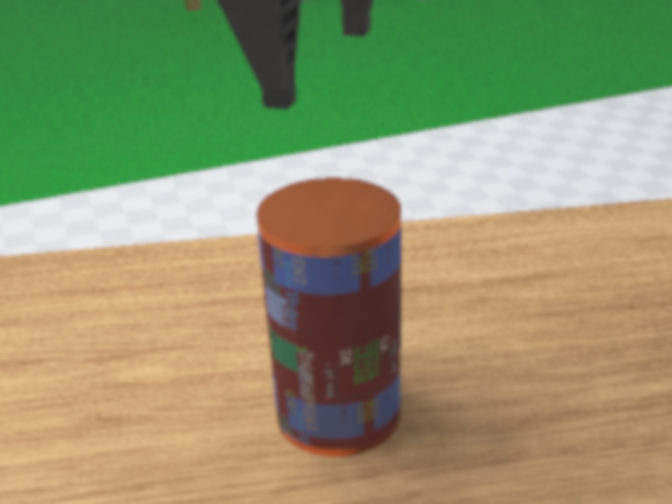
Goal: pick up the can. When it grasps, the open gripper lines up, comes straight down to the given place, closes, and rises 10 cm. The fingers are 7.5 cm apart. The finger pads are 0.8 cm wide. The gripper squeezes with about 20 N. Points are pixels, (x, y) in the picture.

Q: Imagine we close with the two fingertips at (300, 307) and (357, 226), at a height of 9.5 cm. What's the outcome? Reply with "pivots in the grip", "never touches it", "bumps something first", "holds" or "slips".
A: holds
